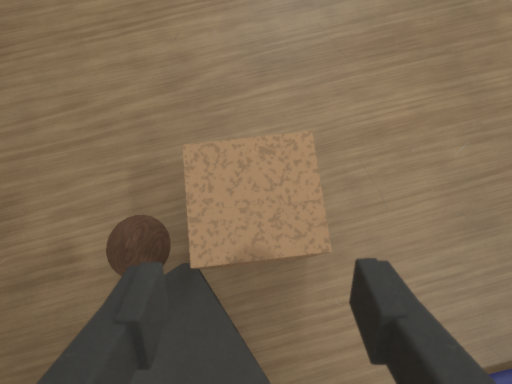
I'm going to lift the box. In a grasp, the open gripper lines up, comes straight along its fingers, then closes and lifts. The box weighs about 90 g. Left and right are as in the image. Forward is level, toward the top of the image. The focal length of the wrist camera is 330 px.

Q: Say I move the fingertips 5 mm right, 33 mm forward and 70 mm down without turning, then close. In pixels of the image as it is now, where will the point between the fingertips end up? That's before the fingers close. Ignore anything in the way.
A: (266, 220)

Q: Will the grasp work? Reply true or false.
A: false

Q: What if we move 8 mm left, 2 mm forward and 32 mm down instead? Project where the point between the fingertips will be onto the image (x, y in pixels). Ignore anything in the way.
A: (239, 275)

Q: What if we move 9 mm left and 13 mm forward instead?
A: (234, 246)
